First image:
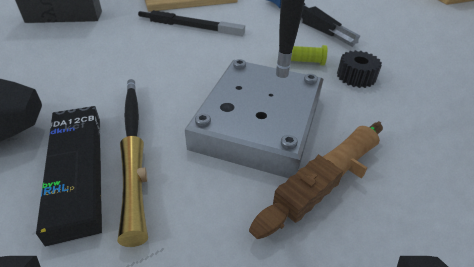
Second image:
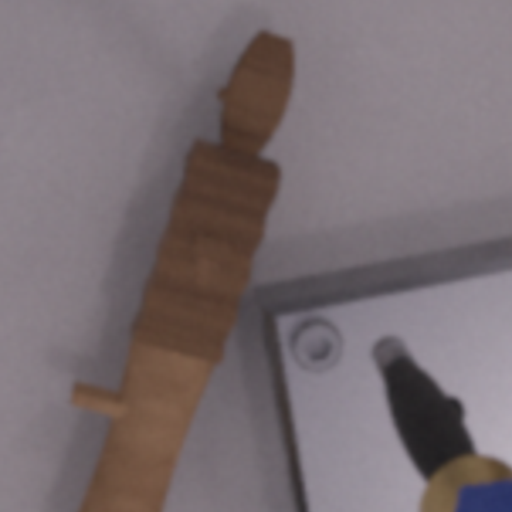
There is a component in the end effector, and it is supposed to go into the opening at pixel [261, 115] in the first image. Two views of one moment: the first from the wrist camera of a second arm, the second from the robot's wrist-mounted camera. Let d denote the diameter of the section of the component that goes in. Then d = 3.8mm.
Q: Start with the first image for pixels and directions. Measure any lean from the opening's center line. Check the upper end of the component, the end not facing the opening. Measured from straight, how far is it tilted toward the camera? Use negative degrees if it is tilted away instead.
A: -3°
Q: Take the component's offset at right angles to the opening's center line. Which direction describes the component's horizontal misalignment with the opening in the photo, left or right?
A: Right
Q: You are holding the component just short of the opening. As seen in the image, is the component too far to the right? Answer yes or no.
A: Yes
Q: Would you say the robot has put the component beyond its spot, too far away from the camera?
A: No
